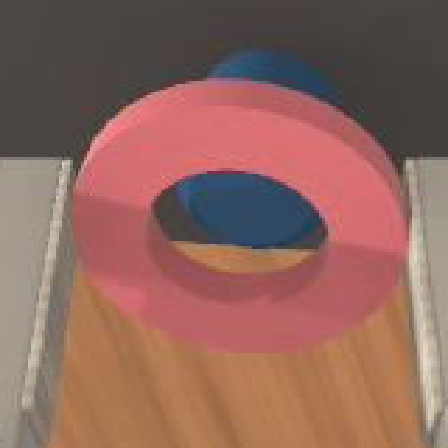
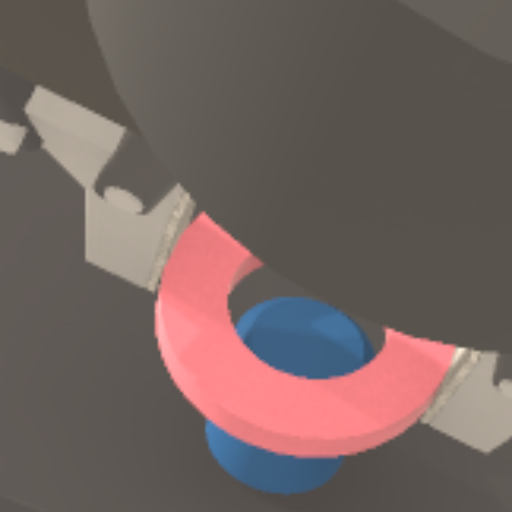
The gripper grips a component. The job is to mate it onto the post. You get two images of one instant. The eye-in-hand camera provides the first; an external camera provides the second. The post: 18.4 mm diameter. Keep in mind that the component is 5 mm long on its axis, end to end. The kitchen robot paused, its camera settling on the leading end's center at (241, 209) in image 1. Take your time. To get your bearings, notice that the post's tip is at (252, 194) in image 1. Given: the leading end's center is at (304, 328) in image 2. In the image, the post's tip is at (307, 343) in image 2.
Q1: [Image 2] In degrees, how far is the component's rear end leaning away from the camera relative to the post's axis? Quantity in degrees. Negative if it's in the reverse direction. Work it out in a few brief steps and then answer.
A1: Leading end at (304, 328)
10 mm back along its center line: (318, 285)
If it were straight, that would be at (321, 276)
The difference has a component of 8.9 px towards the camera
At about 6.11 px/mm, that's 8.9 / 6.11 = 1.5 mm
Its rear end leans asin(1.5 / 10) = 9° that way, so its leading end points away from the camera
So: -9
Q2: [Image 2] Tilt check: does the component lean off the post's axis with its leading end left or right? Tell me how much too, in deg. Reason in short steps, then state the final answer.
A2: Leading end at (304, 328)
10 mm back along its center line: (318, 285)
If it were straight, that would be at (321, 276)
The difference has a component of 1.0 px left
At about 8.34 px/mm, that's 1.0 / 8.34 = 0.1 mm
Its rear end leans asin(0.1 / 10) = 1° that way, so its leading end points right
So: Right, 1°
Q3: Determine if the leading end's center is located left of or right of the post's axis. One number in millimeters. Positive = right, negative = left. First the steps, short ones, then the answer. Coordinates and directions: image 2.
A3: Leading end at (304, 328), post at (307, 343)
Gap along the axis ≈ 2.8 mm
Pushed straight on, it lands at (299, 342)
Its miss has a component of 8.0 px left
Scale that way ≈ 8.08 px/mm
Offset = 8.0 / 8.08 = 1.0 mm
So: -1.0
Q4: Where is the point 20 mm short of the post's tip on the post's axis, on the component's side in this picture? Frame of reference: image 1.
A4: (230, 310)
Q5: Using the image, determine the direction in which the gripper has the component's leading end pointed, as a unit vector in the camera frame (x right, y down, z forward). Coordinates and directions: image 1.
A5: [0.10, -0.56, 0.83]
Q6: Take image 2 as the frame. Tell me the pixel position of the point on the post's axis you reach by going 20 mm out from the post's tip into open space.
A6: (343, 238)
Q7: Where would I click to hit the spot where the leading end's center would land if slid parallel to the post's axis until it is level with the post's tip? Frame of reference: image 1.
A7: (244, 195)
